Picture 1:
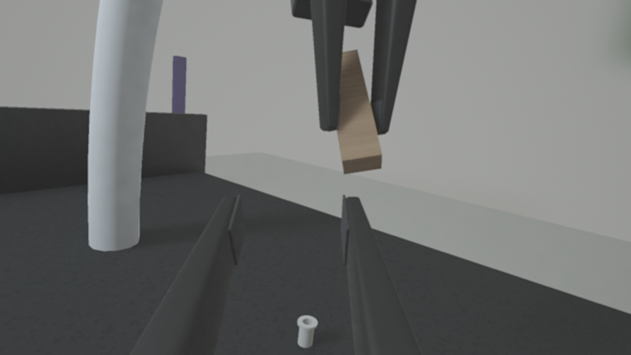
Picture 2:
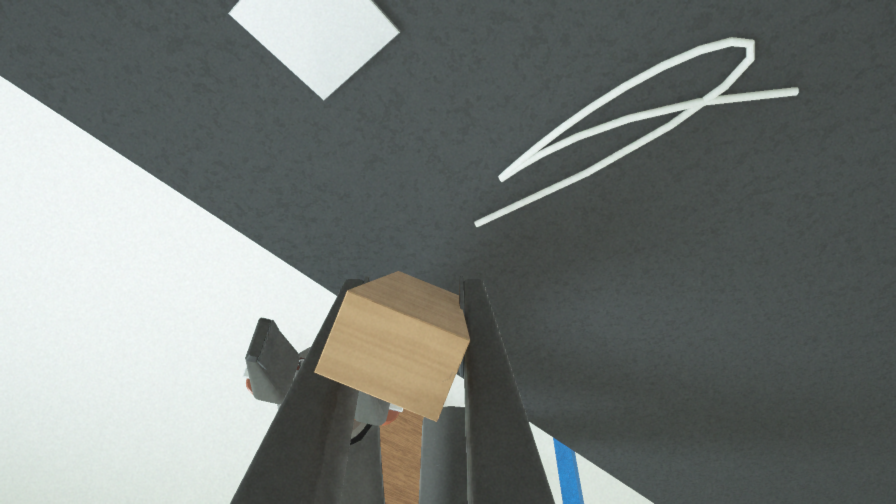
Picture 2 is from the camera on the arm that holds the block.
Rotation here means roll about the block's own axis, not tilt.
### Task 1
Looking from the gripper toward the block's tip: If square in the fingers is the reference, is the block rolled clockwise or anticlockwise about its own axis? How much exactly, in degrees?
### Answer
22.1° clockwise

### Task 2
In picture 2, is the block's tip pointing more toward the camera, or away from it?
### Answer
Away
